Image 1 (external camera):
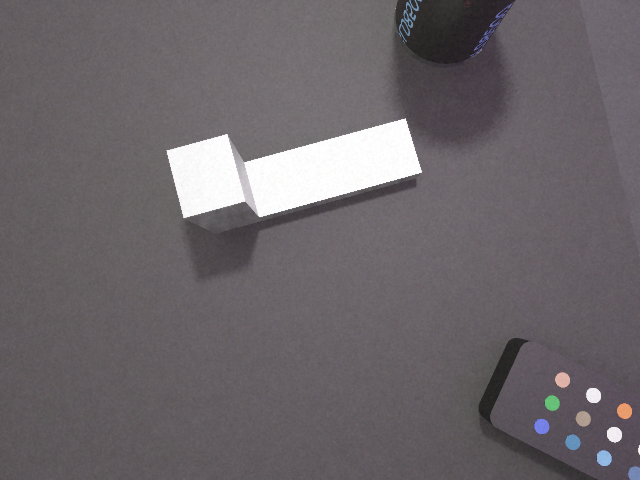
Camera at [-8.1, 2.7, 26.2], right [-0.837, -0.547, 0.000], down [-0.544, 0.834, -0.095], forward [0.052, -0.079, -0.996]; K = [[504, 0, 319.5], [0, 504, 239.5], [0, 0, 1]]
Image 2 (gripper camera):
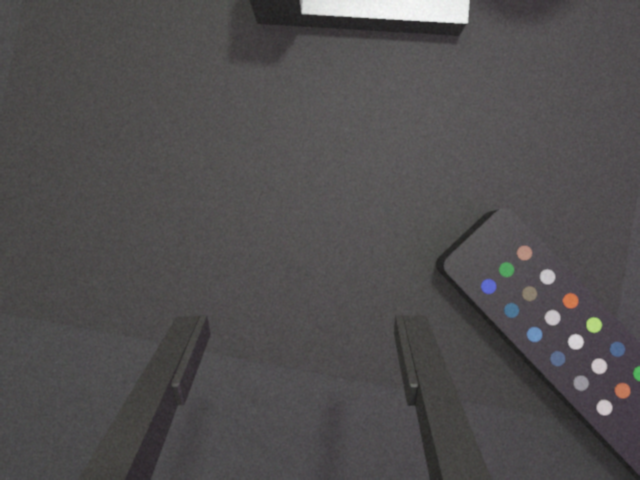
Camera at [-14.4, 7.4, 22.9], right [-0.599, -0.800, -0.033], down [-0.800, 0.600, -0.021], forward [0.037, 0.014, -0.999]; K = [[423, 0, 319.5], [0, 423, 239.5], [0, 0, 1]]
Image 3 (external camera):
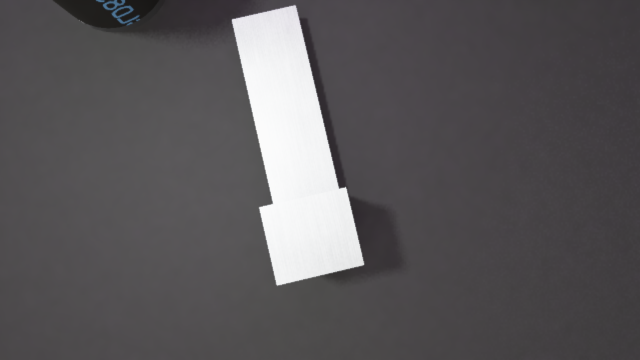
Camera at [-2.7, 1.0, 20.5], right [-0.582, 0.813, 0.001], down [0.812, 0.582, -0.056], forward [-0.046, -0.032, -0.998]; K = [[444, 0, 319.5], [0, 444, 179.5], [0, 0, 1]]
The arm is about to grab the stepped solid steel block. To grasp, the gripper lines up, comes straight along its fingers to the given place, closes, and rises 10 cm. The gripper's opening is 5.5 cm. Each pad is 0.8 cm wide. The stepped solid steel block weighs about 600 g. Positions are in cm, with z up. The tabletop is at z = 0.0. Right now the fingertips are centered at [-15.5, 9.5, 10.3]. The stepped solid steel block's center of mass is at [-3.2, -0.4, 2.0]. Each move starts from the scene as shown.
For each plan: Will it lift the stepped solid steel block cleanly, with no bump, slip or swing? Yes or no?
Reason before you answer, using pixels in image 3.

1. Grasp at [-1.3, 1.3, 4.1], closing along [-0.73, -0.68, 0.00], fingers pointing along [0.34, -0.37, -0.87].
Open fingertips: [294, 165] and [313, 314]
Their height above the table: 4.1 cm
Way in: clear.
The fingers overlap it by 2.5 cm from their tips.
Width at the pads: 2.7 cm
Once gripped, the pads press on it head-on.
Weight: about 600 g
Center of mass: [300, 174]
The pads can hold that.
Answer: Yes

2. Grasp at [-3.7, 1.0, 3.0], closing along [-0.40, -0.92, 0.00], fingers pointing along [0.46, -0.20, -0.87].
Open fingertips: [298, 123] and [370, 242]
Their height above the table: 3.0 cm
Way in: clear.
The fingers overlap it by 0.8 cm from their tips.
They only catch its edge, so the first finger pushes it aside.
Answer: No

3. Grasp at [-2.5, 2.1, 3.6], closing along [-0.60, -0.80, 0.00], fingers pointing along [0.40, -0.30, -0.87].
Open fingertips: [318, 155] and [363, 293]
Their height above the table: 3.6 cm
Way in: clear.
The fingers overlap it by 1.5 cm from their tips.
Width at the pads: 2.5 cm
Once gripped, the pads press on it head-on.
Weight: about 600 g
Center of mass: [300, 174]
The pads can hold that.
Answer: Yes
